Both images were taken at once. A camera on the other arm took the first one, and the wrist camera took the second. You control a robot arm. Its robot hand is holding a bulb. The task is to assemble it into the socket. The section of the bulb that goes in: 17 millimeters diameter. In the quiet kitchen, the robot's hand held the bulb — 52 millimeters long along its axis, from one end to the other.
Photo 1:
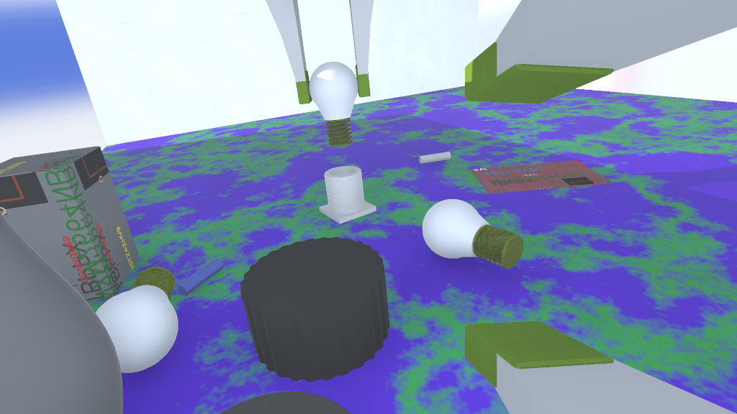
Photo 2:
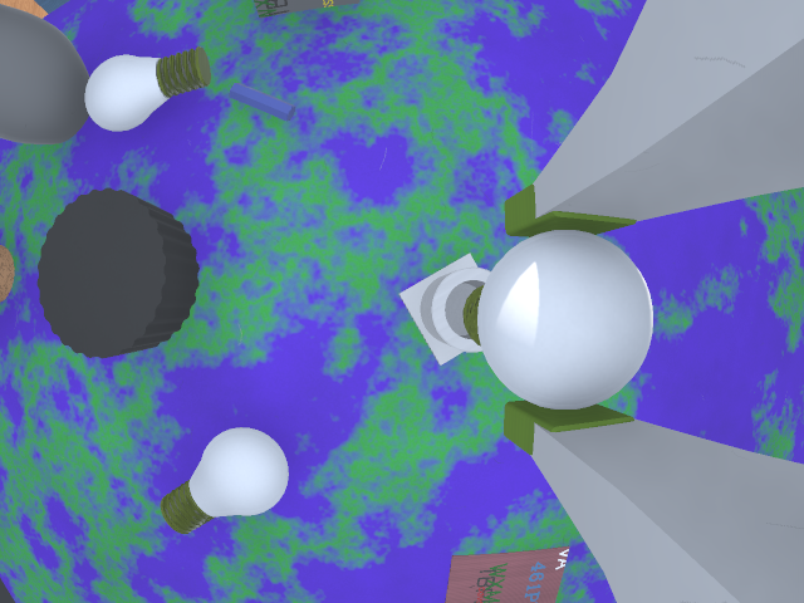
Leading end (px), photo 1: (341, 143)
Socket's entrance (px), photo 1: (342, 171)
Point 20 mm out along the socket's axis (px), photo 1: (338, 142)
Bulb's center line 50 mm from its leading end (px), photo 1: (330, 64)
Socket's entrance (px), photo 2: (474, 309)
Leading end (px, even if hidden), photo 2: (493, 315)
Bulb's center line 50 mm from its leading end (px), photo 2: (611, 322)
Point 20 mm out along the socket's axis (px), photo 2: (494, 310)
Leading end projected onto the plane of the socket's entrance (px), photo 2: (474, 314)
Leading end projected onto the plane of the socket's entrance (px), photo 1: (344, 171)
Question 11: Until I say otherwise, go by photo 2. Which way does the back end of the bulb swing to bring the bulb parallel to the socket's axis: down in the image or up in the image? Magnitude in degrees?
0°
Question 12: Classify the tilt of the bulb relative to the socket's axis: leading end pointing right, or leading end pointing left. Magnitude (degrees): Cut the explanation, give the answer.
Left, 3°
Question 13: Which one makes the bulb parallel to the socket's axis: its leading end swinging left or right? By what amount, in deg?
Right, 3°
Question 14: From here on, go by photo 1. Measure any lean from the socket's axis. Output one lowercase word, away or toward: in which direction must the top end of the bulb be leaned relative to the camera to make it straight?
toward
